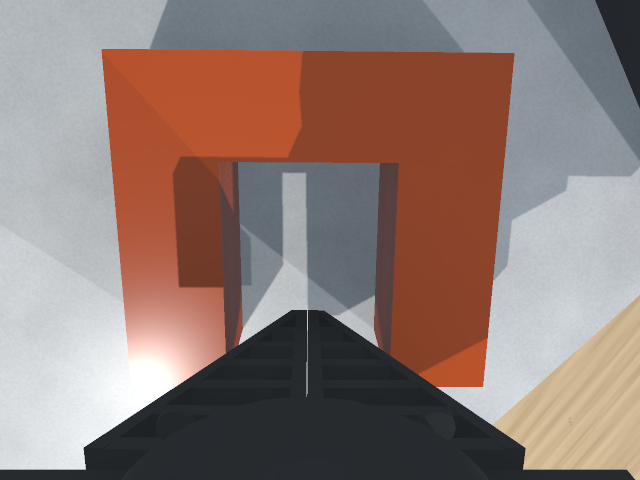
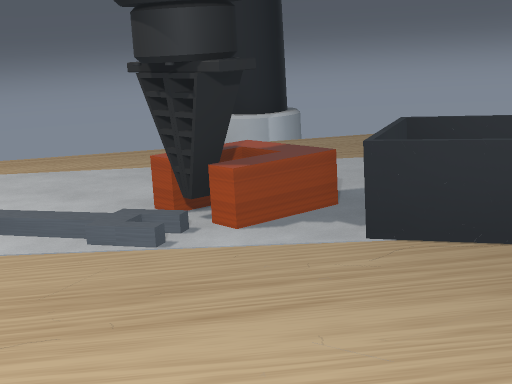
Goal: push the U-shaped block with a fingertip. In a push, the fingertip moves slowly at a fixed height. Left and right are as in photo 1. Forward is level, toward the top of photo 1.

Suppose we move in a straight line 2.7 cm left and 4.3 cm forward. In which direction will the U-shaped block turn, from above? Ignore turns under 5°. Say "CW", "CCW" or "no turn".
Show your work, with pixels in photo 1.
The push goes from (307, 333) to (200, 177).
In photo 1, it goes mostly up.
The center of mass is at (308, 194).
The push's line passes left of the center of mass.
Pushing up, left of the center of mass, turns it clockwise.
Answer: CW
